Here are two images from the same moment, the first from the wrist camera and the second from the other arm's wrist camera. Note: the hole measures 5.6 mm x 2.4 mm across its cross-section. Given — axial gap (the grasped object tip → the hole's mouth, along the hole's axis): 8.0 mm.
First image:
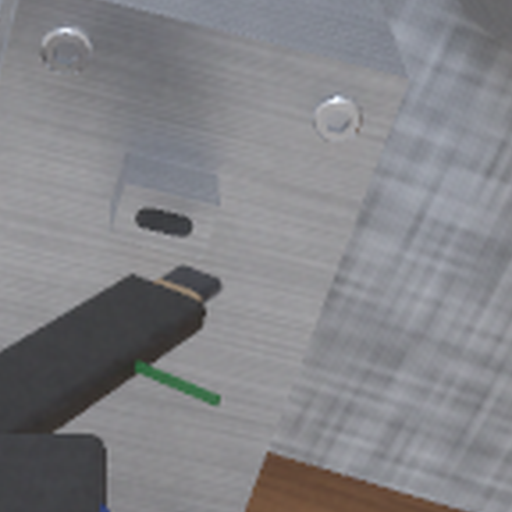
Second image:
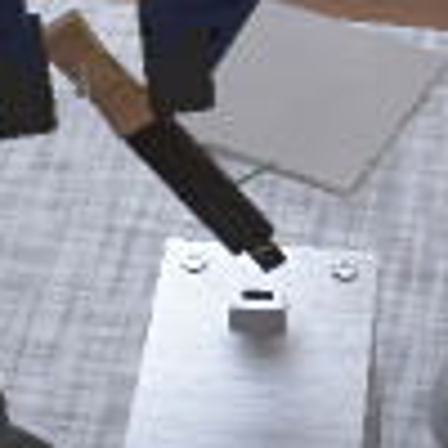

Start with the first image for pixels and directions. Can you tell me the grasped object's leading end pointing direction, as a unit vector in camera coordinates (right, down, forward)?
[0.52, -0.23, 0.82]
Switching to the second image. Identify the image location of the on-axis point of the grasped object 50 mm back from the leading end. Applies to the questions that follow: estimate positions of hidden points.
(81, 57)
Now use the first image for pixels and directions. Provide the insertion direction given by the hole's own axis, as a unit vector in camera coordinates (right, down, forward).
[0.00, -0.43, 0.90]
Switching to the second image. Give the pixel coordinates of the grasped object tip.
(275, 265)
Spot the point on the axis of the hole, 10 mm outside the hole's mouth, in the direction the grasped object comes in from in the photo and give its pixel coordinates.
(254, 253)
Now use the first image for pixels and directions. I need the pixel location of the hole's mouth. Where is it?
(164, 222)
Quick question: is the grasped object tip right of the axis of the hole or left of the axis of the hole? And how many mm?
Right, 3 mm
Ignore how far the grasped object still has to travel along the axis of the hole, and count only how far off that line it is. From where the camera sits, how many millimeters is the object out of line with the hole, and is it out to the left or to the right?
3 mm, to the right
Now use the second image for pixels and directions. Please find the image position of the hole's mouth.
(257, 295)
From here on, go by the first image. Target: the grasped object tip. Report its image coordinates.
(199, 279)
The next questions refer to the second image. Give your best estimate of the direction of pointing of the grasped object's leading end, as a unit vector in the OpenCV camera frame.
[0.57, 0.56, 0.60]
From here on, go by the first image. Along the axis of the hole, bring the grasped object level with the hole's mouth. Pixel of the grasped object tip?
(197, 234)
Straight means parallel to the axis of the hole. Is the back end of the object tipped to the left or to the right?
left
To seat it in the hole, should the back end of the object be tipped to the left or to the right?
right
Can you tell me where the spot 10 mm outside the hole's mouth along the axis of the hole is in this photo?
(165, 278)
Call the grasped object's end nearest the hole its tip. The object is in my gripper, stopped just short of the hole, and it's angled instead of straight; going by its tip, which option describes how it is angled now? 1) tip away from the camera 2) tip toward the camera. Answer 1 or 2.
1
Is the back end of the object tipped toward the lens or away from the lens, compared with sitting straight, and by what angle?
Toward the lens, 11.1°
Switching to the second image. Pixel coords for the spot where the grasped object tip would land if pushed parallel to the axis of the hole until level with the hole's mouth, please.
(277, 298)
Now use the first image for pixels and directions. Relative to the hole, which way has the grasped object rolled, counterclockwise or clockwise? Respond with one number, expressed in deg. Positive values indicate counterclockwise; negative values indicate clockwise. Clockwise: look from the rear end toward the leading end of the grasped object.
9.6
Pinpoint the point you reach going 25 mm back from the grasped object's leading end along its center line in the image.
(38, 383)
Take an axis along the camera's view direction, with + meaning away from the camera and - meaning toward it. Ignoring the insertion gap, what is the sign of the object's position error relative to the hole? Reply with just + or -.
+
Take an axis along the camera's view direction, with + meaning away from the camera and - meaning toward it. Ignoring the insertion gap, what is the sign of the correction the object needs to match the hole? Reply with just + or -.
-
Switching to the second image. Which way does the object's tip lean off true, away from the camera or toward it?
Toward
